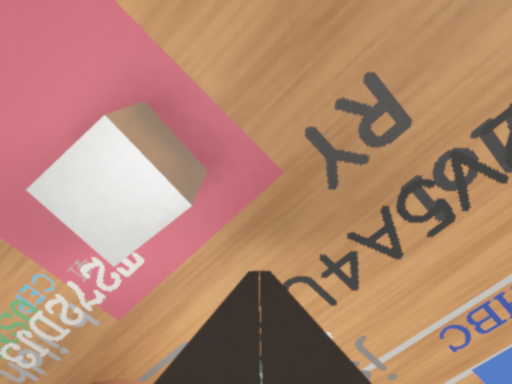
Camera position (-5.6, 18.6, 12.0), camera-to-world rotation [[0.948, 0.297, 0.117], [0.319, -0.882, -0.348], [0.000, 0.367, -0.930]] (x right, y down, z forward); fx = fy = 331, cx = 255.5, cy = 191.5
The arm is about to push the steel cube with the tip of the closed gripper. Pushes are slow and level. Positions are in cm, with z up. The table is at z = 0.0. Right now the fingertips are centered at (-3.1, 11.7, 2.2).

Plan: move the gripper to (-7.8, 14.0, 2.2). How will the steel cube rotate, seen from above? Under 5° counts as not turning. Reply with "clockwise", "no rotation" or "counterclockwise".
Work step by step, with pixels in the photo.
The push goes from (259, 283) to (143, 187).
In the photo, it goes mostly left.
The center of mass is at (130, 178). Projected to the push's height, it's at (123, 184).
The push's line passes above the center of mass.
Pushing left, above the center of mass, turns it counterclockwise.
Answer: counterclockwise

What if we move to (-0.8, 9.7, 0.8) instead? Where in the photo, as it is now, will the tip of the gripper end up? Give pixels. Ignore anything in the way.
(296, 312)

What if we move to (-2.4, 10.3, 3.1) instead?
(266, 337)
